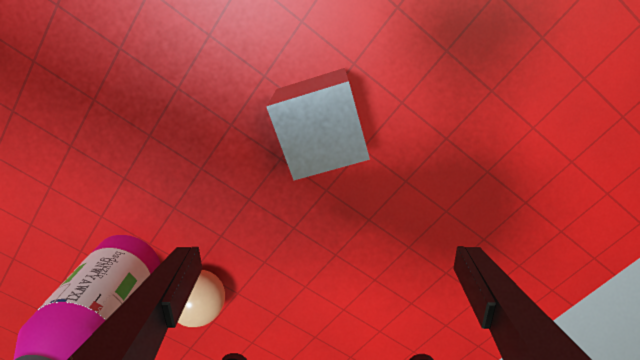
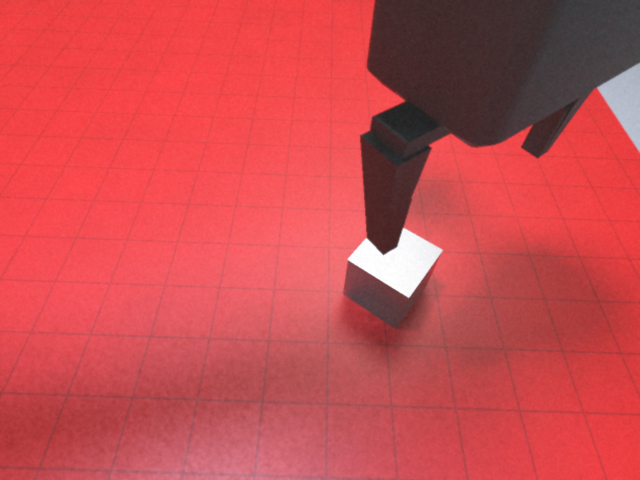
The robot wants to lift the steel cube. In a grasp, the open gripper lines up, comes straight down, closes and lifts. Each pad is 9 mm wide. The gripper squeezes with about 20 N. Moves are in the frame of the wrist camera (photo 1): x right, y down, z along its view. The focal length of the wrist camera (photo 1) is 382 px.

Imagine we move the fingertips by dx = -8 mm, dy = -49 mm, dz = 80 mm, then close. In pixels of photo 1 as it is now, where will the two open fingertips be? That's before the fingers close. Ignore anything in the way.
[232, 137] and [387, 136]

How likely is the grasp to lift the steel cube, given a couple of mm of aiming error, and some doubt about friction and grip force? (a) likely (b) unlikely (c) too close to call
a

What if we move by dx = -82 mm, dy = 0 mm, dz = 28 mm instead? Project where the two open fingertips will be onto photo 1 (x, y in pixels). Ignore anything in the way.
[23, 243] and [228, 242]

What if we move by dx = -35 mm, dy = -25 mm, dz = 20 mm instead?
[127, 182] and [344, 181]
